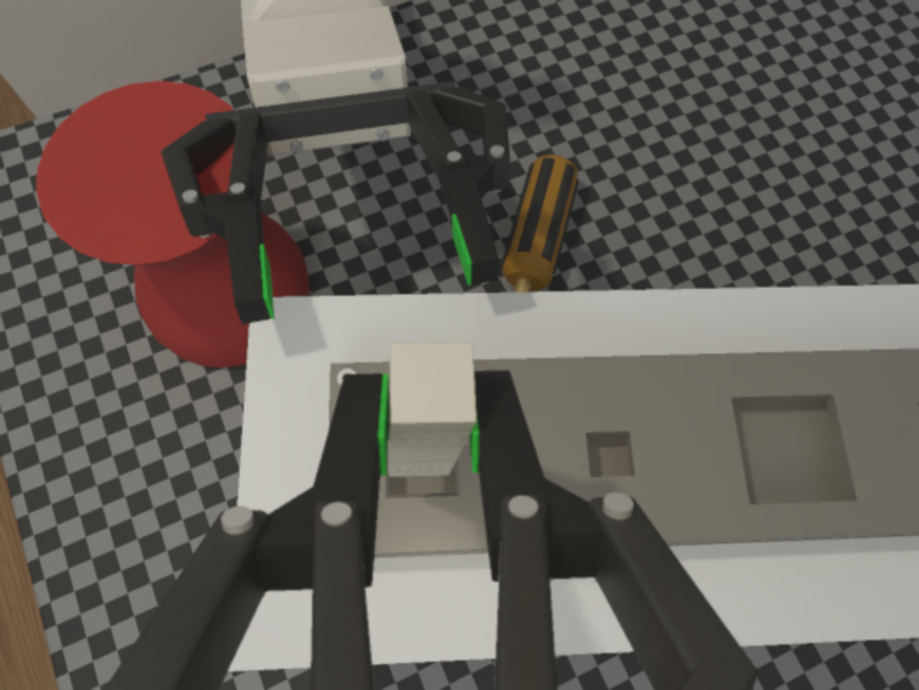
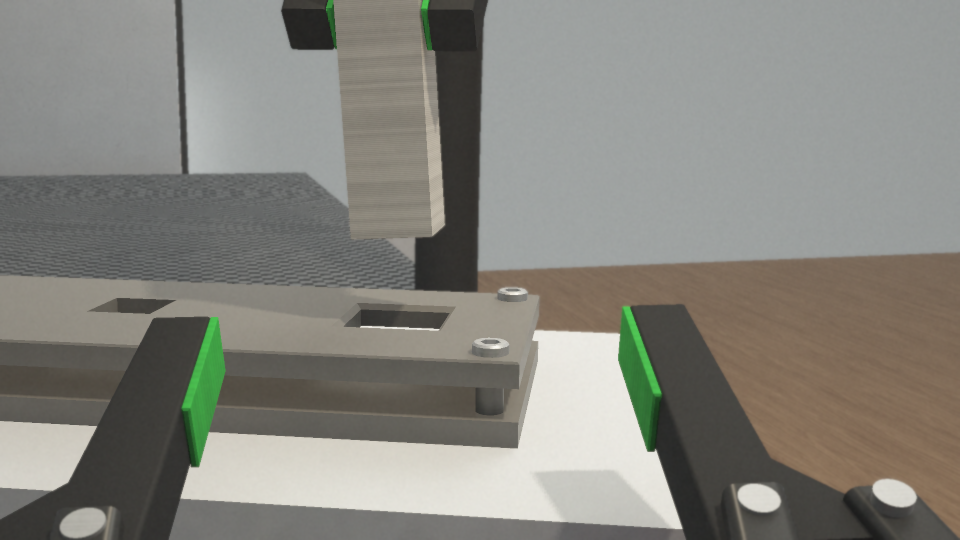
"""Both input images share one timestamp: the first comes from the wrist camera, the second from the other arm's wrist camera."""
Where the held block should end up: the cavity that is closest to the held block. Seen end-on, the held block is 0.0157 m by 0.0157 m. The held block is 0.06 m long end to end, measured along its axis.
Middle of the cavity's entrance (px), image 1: [421, 460]
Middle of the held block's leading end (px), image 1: [418, 446]
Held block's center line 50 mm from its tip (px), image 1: [429, 395]
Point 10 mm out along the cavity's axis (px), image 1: [421, 453]
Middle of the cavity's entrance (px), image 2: [396, 315]
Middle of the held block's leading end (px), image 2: [399, 232]
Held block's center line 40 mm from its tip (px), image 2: [385, 23]
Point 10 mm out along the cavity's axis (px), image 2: [396, 266]
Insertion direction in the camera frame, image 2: [-0.01, 0.98, 0.18]
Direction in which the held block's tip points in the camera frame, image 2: [0.05, 0.98, 0.17]
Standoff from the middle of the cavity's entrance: 16.9 mm
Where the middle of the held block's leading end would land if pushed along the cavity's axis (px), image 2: [399, 316]
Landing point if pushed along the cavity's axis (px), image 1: [419, 458]

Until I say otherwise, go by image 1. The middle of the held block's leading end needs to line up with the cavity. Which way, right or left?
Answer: Right

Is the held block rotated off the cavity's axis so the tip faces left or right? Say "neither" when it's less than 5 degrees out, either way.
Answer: neither

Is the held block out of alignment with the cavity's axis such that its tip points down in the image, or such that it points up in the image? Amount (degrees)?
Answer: 0 degrees

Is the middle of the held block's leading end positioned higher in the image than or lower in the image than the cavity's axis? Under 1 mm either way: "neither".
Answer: neither

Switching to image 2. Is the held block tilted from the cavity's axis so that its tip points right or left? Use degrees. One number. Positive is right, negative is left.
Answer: 4

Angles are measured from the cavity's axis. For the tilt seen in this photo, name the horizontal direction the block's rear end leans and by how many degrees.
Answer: Left, 4°
